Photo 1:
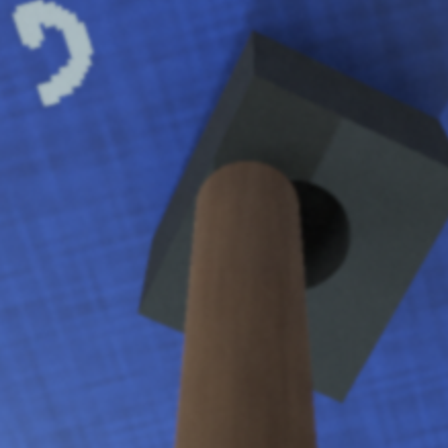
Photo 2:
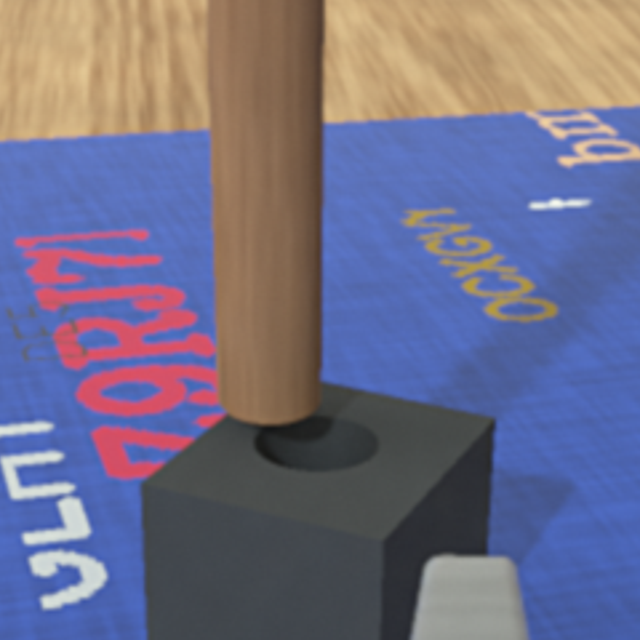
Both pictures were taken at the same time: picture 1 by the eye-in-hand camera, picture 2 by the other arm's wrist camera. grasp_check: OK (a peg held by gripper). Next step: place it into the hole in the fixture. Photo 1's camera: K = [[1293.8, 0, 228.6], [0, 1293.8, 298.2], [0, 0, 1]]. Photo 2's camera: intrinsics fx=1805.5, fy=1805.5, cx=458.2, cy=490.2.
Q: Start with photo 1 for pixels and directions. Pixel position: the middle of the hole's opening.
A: (291, 236)
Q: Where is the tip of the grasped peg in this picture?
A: (247, 208)
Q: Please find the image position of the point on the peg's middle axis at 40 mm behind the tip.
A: (246, 414)
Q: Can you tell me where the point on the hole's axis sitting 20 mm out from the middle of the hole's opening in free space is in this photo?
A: (298, 306)
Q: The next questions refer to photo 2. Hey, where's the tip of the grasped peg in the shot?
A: (269, 397)
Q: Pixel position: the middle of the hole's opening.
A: (316, 443)
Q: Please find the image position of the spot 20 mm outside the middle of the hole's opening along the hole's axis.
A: (318, 260)
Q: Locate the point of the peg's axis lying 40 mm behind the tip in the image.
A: (266, 23)
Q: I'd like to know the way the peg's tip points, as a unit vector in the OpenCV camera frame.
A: [-0.05, 0.83, 0.55]
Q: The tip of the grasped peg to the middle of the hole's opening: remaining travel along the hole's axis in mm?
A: 3 mm
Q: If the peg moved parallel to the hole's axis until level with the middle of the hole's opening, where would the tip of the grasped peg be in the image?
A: (269, 424)
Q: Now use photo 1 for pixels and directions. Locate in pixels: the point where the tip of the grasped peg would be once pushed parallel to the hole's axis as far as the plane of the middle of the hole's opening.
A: (247, 199)
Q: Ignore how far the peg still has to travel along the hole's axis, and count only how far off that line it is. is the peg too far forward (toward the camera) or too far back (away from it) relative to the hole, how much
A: too far forward, 5 mm
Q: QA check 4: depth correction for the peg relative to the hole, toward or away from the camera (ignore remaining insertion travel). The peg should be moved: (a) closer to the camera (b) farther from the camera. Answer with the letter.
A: b
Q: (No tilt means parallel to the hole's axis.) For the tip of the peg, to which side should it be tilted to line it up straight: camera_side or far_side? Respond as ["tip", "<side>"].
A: ["tip", "far_side"]
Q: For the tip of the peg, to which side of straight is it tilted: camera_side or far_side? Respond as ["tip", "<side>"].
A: ["tip", "camera_side"]
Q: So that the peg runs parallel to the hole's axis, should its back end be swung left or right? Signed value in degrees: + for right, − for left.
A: 1
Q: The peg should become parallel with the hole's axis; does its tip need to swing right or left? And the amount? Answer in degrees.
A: Left, 1 degree
